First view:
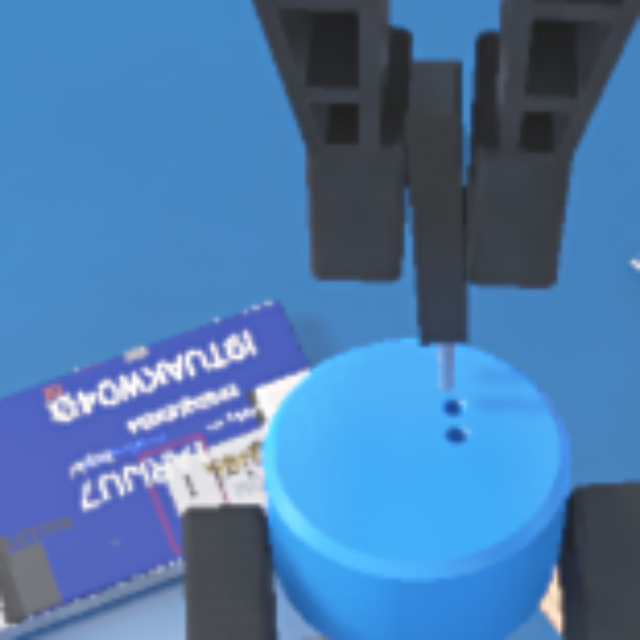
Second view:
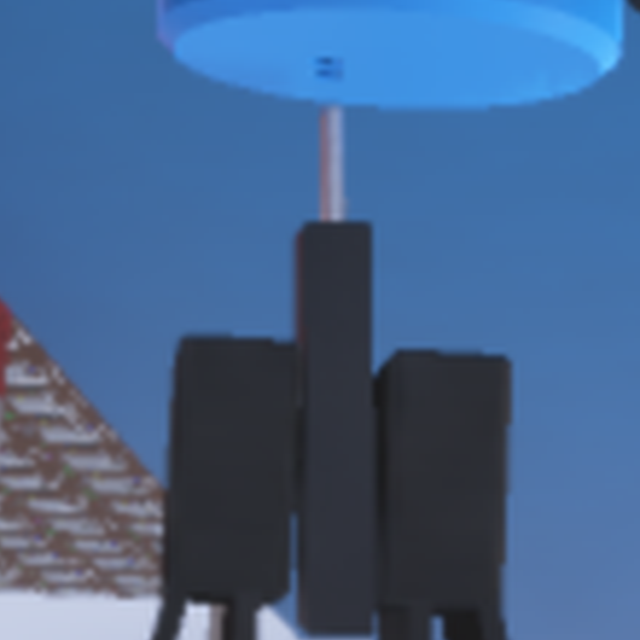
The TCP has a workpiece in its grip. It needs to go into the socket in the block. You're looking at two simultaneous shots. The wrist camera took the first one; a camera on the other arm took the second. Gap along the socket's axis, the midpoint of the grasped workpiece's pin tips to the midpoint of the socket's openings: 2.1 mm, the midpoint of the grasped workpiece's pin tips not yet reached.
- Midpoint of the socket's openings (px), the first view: [455, 420]
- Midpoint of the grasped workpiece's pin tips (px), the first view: [447, 373]
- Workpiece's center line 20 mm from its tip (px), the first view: [439, 219]
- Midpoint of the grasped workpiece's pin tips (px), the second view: [331, 113]
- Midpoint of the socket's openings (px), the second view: [326, 69]
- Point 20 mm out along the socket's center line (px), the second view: [308, 372]
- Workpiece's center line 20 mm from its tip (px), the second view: [333, 410]
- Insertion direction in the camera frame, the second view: [0.05, -0.99, 0.12]
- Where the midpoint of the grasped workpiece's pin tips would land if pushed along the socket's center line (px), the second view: [332, 83]
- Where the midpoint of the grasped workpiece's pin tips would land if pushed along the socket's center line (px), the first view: [447, 387]

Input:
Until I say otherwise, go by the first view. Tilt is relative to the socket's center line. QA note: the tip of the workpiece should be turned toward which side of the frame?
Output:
Left

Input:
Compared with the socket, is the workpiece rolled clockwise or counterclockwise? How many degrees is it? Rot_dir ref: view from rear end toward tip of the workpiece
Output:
6 degrees clockwise

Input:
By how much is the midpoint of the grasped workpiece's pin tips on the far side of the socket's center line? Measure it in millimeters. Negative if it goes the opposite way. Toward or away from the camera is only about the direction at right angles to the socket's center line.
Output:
4

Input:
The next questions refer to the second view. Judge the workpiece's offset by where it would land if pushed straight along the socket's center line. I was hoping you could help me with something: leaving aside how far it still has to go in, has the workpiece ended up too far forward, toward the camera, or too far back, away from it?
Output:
back

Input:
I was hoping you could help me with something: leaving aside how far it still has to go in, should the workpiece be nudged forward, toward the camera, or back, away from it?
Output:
forward
